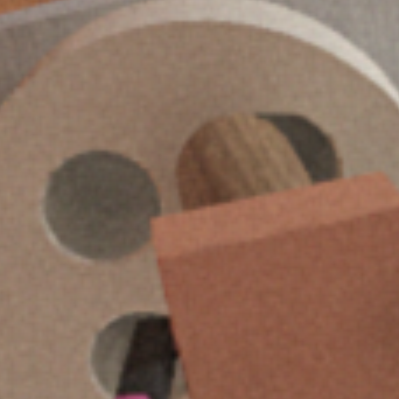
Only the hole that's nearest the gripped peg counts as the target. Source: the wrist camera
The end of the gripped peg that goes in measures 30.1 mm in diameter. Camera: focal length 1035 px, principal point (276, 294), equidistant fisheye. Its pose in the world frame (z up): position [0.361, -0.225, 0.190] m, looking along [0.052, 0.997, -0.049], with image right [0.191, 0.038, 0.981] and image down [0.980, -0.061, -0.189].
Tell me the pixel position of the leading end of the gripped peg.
(235, 172)
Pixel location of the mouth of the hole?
(278, 172)
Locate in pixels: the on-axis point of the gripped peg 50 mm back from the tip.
(266, 250)
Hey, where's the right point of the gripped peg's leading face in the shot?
(295, 165)
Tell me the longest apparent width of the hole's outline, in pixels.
121 px
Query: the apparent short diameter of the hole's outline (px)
113 px
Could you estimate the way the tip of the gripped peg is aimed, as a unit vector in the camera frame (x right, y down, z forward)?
[-0.16, -0.43, 0.89]
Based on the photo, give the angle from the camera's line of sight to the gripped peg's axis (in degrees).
20°
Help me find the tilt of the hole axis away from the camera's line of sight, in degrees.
19°
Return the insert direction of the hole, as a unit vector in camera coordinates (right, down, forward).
[-0.04, -0.43, 0.90]
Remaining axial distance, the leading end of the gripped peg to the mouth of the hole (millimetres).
Unclear from this far: about 0 to 22 mm. A closer look would settle it.
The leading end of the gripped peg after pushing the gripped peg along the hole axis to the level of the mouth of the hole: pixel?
(235, 169)
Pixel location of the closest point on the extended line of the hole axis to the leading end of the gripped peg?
(279, 175)
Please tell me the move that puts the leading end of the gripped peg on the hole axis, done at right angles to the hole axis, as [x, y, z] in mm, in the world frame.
[2.7, 1.1, 10.4]
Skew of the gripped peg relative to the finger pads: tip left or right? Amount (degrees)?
Left, 10°
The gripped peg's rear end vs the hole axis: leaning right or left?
Right
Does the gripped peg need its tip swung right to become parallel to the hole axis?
Yes
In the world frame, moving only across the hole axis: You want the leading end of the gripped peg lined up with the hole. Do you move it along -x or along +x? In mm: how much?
+x, 3 mm
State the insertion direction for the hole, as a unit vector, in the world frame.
[-0.38, 0.92, 0.00]
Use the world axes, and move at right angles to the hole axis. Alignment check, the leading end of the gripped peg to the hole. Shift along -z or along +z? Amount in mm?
+z, 10 mm
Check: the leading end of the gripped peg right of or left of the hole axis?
Left
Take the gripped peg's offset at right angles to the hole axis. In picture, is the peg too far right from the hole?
No
